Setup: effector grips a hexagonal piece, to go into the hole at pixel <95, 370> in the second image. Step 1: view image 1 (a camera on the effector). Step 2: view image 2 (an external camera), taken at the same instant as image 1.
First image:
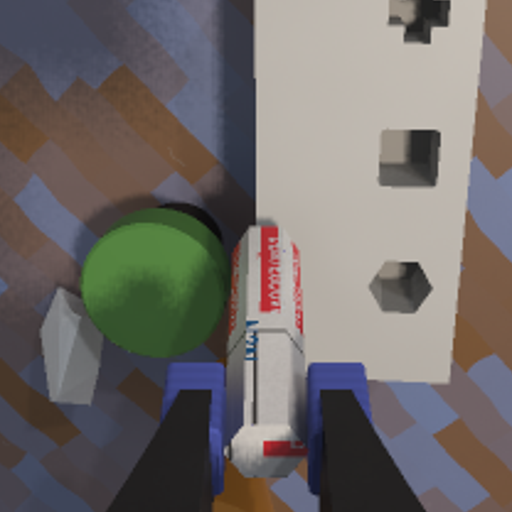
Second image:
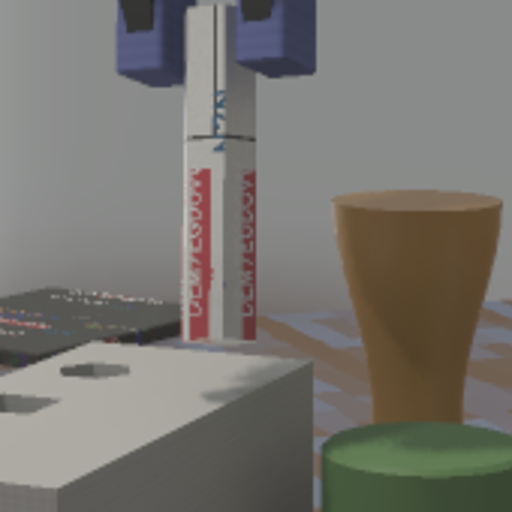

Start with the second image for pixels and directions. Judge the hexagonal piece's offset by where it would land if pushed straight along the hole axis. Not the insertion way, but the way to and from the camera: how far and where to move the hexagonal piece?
23.5 mm farther from the camera
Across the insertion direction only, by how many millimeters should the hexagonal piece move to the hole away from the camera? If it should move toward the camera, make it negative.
+23.5 mm
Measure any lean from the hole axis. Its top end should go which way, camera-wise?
Toward the camera.
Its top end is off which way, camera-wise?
Away from the camera.
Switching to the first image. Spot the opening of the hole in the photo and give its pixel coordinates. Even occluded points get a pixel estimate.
[400, 287]
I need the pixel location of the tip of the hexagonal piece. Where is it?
[266, 250]
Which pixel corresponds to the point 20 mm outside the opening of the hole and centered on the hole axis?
[404, 324]
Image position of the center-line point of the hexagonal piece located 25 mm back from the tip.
[266, 322]
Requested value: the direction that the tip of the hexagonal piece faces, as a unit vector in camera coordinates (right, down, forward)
[0.00, -0.60, 0.80]
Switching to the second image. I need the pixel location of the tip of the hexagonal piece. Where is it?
[219, 341]
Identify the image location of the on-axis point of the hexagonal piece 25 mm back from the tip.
[219, 198]
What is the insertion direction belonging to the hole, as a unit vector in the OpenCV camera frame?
[0.00, 1.00, 0.02]
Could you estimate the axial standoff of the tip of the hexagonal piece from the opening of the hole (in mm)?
9.7
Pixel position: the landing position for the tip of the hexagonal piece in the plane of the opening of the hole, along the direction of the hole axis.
[219, 397]
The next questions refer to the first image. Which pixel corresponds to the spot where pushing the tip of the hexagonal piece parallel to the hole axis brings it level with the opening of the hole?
[270, 235]
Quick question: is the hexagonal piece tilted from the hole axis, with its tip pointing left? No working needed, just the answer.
yes
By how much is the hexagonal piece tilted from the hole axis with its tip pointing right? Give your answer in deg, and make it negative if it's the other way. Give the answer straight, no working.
-6
